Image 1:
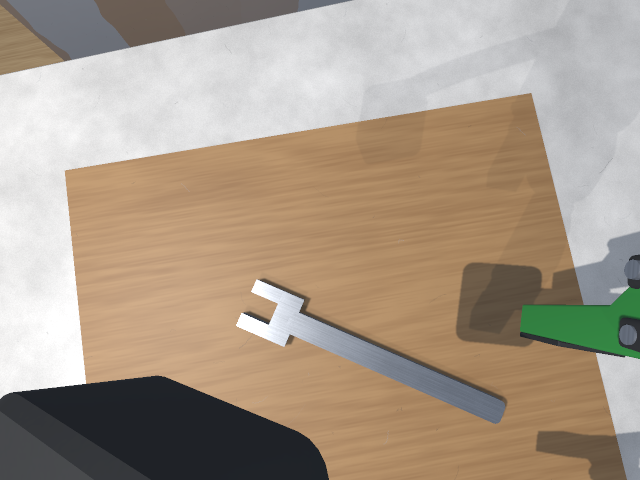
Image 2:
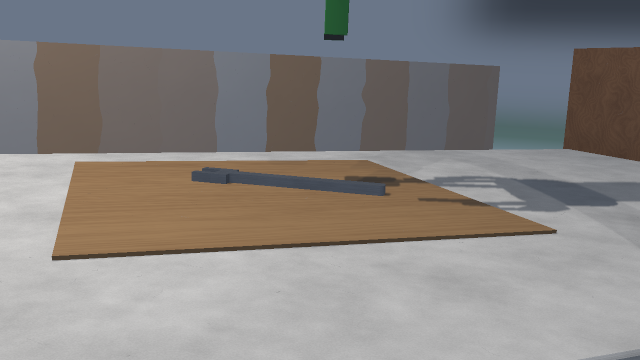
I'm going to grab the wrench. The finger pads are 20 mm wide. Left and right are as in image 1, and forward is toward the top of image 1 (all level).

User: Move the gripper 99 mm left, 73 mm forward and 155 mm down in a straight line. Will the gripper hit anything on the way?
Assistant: Yes
